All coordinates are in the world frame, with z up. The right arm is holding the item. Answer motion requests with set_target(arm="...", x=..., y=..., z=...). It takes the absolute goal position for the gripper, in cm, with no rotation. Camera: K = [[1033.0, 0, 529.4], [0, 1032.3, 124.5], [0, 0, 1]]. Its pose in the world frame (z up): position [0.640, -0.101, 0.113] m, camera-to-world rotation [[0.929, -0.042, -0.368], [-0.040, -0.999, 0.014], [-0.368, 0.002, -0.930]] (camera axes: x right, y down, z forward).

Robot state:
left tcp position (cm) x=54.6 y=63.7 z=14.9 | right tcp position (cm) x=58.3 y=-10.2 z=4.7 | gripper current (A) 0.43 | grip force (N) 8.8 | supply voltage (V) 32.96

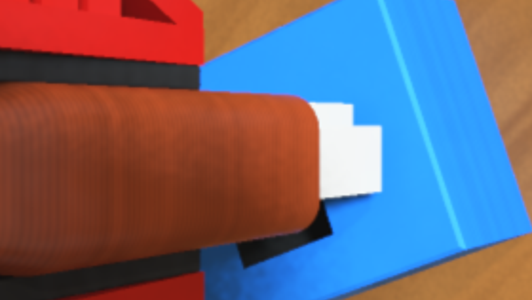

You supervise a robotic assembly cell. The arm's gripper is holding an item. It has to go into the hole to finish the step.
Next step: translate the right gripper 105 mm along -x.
set_target(arm="right", x=47.8, y=-10.2, z=4.7)
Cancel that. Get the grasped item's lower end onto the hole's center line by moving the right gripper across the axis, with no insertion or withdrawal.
set_target(arm="right", x=57.4, y=-10.9, z=4.7)
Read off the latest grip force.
8.8 N
